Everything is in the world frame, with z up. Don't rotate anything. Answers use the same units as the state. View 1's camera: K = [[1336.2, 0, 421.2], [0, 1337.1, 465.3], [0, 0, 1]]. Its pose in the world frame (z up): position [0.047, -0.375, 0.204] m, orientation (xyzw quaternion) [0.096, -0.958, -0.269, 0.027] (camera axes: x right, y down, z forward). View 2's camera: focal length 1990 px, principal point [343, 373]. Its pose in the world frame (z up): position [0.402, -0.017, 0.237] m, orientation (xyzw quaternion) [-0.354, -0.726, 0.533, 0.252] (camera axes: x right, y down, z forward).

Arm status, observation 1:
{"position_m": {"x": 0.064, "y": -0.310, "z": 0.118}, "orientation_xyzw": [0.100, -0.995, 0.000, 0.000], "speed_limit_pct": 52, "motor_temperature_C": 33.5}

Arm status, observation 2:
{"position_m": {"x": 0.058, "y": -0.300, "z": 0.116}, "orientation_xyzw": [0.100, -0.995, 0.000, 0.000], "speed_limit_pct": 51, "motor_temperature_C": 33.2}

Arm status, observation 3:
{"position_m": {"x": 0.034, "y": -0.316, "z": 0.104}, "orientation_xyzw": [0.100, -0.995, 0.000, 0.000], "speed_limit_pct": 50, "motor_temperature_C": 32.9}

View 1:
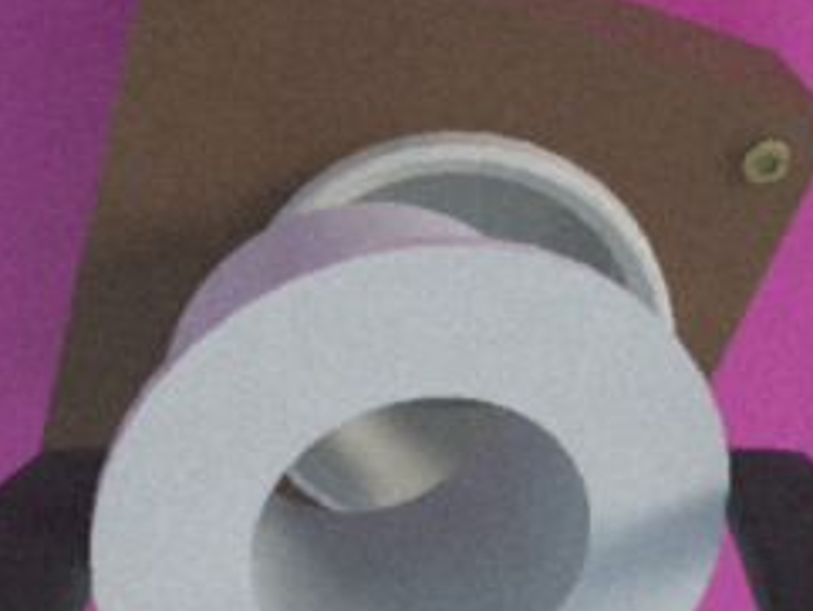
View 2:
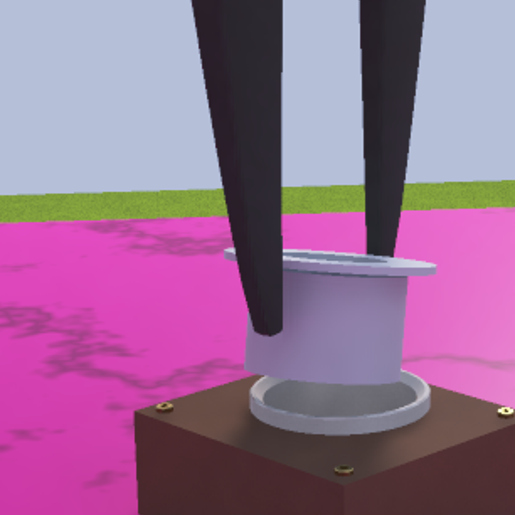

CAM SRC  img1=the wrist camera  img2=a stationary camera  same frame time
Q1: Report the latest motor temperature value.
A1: 32.9 C

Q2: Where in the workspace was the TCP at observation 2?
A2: {"x": 0.058, "y": -0.300, "z": 0.116}

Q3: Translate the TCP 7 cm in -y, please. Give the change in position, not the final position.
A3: {"x": 0.000, "y": -0.070, "z": 0.000}
